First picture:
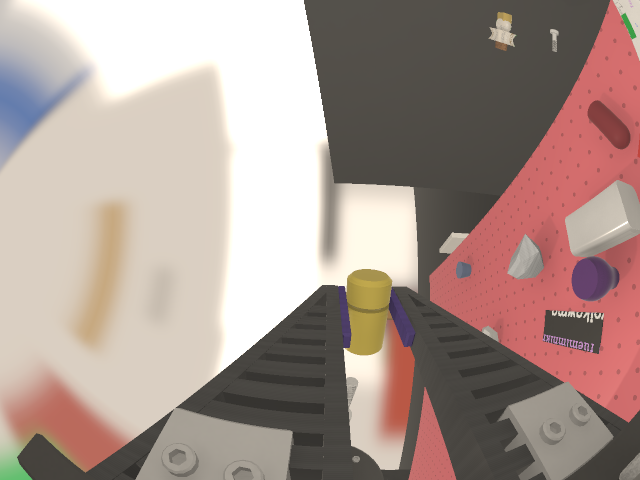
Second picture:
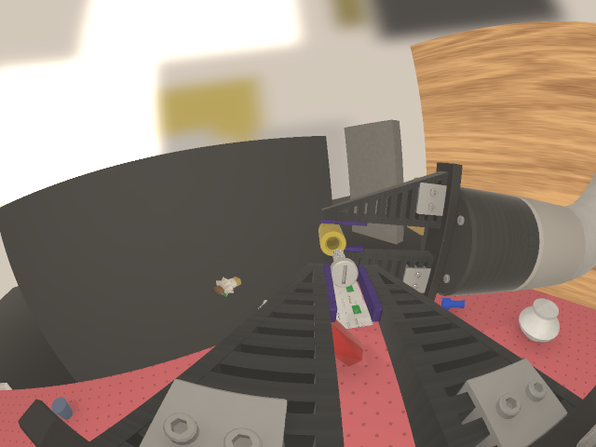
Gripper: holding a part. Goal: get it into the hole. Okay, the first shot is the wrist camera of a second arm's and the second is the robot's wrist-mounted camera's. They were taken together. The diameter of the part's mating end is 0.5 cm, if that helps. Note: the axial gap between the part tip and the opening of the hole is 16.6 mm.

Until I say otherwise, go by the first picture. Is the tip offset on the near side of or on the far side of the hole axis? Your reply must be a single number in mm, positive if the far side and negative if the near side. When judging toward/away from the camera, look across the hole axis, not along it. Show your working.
The first picture: tip at (351, 381), hole at (362, 344)
The second picture: tip at (338, 254), hole at (333, 244)
Let g be the gap along the axis, d the offset away from the first picture's camera, and s the offset to the right in the first picture
s ≈ -1.7 mm
In the first picture it looks 14.0 mm out along the axis: 0.82 g - 0.57 d - 0.01 s = 14.0
In the second picture it looks 0.9 mm across the axis (right is positive): -0.99 d - 0.14 s = 0.9
Solving: g = 16.6 mm, d = -0.7 mm
Final answer: -0.7
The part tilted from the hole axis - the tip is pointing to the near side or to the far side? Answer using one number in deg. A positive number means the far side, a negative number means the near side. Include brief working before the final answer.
Tip at (351, 381)
10 mm back along its center line: (345, 398)
If it were straight, that would be at (349, 399)
The difference has a component of 0.2 px to the far side
At about 1.86 px/mm, that's 0.2 / 1.86 = 0.1 mm
Its rear end leans asin(0.1 / 10) = 1° that way, so its tip points to the near side
Final answer: -1
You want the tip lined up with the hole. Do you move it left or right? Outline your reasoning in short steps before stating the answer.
Tip at (351, 381), hole at (362, 344)
Gap along the axis ≈ 16.6 mm
Pushed straight in, it lands at (356, 344)
Its miss has a component of 5.4 px left
Scale that way ≈ 3.11 px/mm
Offset = 5.4 / 3.11 = 1.7 mm
Final answer: Right
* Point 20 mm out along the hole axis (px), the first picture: (355, 387)
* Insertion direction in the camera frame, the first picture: [0.03, -0.98, -0.20]
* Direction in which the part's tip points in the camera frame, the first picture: [0.15, -0.96, -0.24]
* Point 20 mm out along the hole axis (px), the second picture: (337, 261)
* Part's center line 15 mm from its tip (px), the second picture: (341, 266)
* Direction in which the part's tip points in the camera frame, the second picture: [0.08, -0.15, 0.98]
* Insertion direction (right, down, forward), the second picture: [0.05, -0.27, 0.96]
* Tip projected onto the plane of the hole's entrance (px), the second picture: (334, 240)
